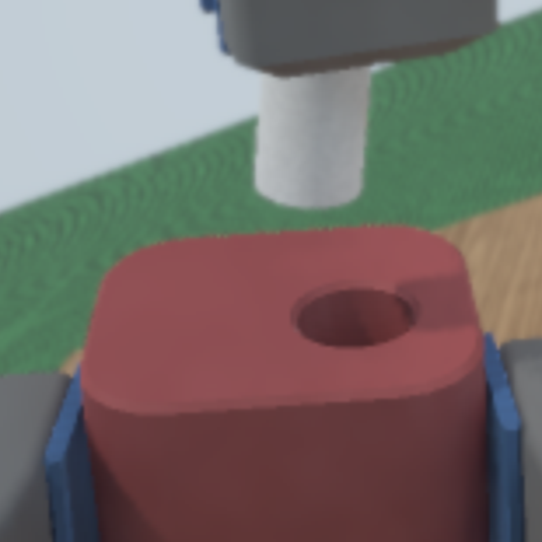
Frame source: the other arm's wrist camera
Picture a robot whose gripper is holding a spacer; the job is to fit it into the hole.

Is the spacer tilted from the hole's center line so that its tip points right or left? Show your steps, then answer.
Tip at (308, 184)
10 mm back along its center line: (316, 62)
If it were straight, that would be at (299, 62)
The difference has a component of 17.1 px right
At about 13.39 px/mm, that's 17.1 / 13.39 = 1.3 mm
Its tail end leans asin(1.3 / 10) = 7° that way, so its tip points left
Answer: left
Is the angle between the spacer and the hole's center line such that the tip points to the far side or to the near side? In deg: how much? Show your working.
If it were straight, the spacer would be seen about 65° from end-on
It's seen about 65° from end-on
Its tail end leans 65 - 65 = 0°
Answer: 0°
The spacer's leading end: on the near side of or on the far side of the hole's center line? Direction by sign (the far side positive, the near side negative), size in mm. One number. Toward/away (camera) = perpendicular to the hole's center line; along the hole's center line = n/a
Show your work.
Tip at (308, 184), hole at (355, 312)
Gap along the axis ≈ 11.7 mm
Pushed straight in, it lands at (317, 318)
Its miss has a component of 3.8 px to the near side
Scale that way ≈ 6.56 px/mm
Offset = 3.8 / 6.56 = 0.6 mm
Answer: -0.6
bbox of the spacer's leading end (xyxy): [254, 162, 360, 208]
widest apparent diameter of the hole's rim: 118 px
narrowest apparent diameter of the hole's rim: 61 px
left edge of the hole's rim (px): (296, 316)
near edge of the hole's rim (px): (358, 343)
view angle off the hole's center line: 60°
